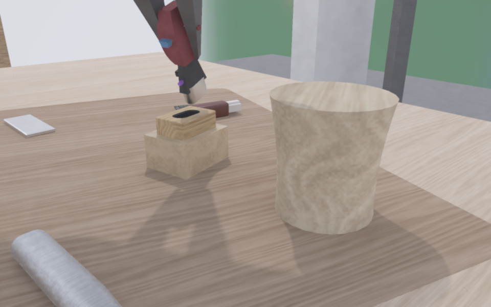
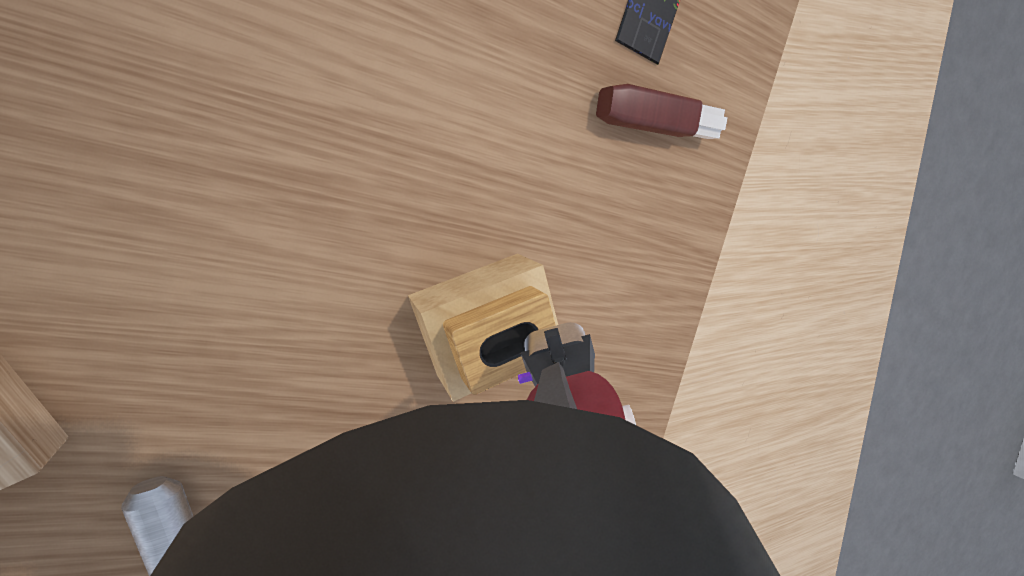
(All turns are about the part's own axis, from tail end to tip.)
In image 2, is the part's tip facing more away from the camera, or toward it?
Away
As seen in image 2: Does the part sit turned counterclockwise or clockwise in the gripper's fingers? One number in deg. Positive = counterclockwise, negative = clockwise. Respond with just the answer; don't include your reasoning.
-16
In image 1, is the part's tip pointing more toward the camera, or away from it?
Away
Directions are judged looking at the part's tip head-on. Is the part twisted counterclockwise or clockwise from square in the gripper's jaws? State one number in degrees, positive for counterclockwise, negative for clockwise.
16
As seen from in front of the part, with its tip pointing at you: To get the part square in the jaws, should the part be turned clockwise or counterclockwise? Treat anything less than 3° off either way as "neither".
Clockwise
